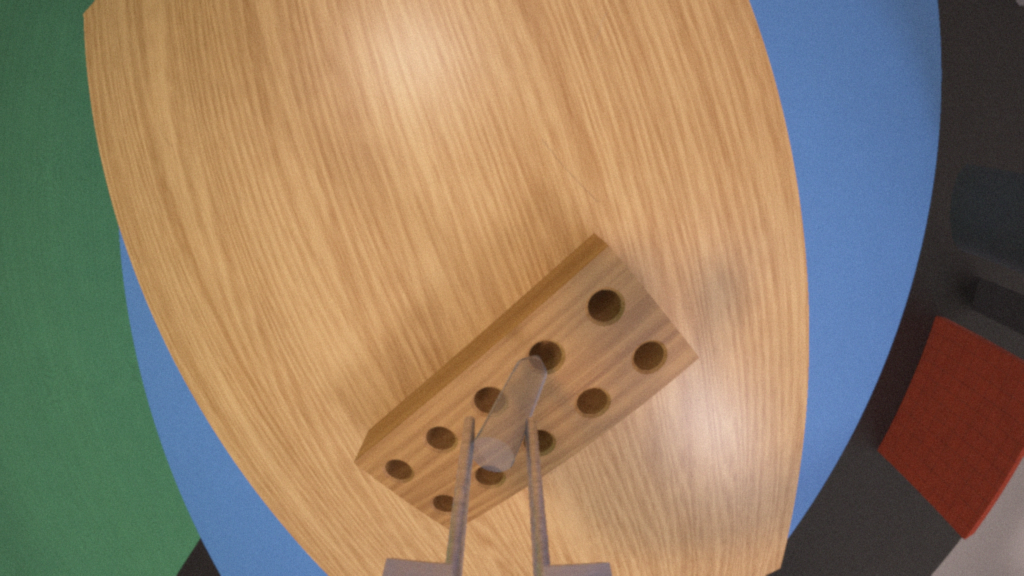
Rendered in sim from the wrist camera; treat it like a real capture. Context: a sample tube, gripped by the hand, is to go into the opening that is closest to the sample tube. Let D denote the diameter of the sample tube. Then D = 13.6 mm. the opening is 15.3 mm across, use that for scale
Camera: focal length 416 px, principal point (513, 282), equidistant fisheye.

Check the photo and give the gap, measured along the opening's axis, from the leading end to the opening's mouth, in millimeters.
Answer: 7

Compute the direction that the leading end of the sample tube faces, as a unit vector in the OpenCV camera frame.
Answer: [0.25, -0.28, 0.93]

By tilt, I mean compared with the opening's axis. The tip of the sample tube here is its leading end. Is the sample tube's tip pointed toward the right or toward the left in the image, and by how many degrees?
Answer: Toward the right, 15°

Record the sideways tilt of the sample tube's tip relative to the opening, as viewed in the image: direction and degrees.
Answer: Right, 15°

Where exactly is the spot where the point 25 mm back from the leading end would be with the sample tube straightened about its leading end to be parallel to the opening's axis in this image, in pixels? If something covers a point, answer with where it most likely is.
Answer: (540, 389)

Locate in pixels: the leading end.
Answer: (536, 358)

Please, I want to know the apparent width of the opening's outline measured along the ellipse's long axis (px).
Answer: 34

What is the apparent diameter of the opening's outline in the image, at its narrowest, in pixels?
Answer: 30

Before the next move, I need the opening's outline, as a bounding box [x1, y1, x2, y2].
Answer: [528, 342, 562, 371]

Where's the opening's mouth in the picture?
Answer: (545, 357)

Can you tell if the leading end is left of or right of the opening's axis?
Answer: left

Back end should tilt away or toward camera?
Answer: away

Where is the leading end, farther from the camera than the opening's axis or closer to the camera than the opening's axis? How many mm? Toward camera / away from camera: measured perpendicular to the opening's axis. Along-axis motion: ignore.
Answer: 4 mm closer

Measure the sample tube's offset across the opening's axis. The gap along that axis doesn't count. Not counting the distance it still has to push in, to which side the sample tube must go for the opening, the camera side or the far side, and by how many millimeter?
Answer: To the far side, 4 mm.

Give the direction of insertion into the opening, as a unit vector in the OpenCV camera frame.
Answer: [-0.02, -0.29, 0.96]

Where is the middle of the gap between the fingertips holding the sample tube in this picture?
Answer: (500, 426)

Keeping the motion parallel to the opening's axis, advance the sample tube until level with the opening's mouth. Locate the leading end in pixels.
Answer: (535, 351)
